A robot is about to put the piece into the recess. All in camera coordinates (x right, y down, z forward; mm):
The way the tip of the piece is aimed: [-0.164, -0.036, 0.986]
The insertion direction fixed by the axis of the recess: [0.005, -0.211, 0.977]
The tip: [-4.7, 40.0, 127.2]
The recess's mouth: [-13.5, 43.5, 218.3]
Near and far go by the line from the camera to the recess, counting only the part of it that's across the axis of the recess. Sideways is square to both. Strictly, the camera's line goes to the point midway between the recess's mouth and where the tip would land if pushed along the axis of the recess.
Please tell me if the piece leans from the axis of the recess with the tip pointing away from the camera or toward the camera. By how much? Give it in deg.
away, 11°
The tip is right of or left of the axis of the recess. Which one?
right
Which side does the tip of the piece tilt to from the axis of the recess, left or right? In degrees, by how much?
left, 8°
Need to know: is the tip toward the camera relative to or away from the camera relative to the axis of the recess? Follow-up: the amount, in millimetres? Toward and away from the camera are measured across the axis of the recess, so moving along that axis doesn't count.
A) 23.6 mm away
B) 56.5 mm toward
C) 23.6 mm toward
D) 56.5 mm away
C
